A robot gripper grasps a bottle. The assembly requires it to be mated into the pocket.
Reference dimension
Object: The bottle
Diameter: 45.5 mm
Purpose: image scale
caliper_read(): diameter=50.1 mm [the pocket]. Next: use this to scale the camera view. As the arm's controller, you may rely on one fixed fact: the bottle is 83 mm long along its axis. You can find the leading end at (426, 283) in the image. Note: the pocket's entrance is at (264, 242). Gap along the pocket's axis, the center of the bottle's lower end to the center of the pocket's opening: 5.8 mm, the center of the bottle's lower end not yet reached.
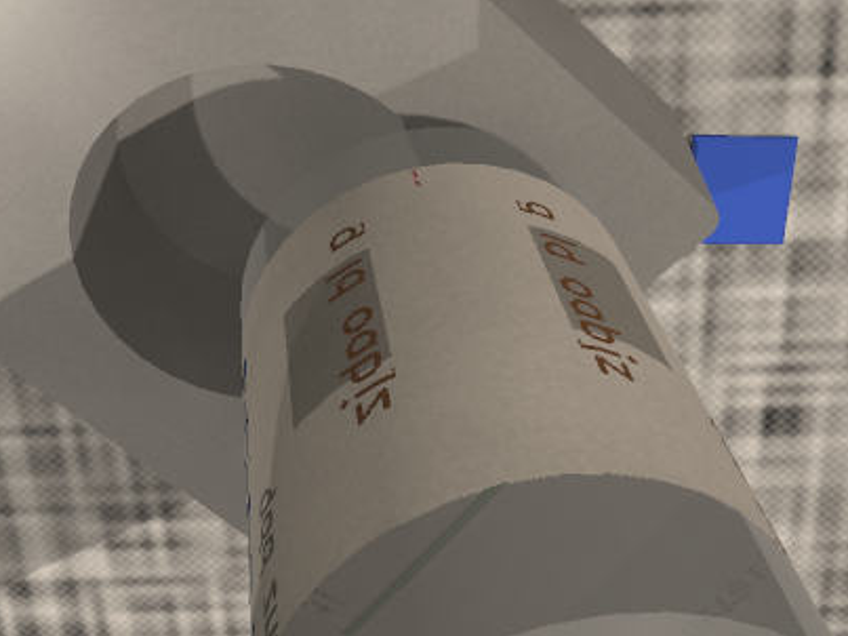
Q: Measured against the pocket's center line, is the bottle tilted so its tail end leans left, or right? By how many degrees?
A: right, 8.7°
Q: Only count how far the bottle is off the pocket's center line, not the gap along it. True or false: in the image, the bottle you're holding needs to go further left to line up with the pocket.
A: True
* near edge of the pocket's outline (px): (276, 65)
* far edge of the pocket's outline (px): (254, 399)
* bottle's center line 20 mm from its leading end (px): (455, 390)
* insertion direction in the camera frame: [0.01, -0.37, 0.93]
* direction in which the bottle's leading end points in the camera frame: [-0.14, -0.37, 0.92]
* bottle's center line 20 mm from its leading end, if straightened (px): (427, 391)
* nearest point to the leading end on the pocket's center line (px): (259, 268)
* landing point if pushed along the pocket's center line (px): (425, 256)
